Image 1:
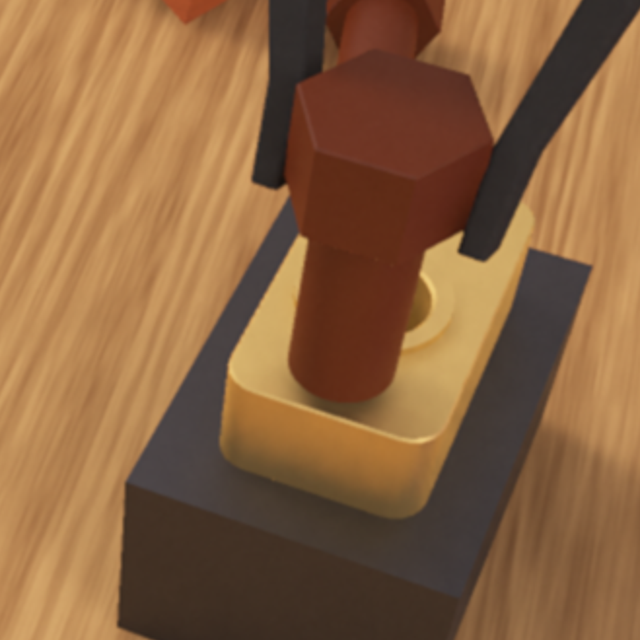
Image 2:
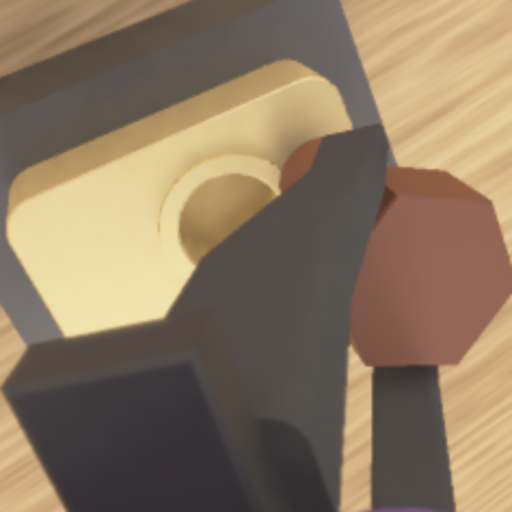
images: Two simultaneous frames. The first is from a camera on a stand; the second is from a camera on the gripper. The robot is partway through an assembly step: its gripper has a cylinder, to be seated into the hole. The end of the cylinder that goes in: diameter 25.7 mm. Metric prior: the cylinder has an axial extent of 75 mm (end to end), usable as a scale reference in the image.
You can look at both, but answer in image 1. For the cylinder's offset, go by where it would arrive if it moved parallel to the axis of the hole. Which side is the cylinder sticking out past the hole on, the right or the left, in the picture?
left

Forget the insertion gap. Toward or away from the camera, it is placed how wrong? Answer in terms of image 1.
Too much toward the camera

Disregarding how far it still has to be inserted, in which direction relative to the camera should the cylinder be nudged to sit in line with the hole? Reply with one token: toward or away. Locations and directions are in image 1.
away
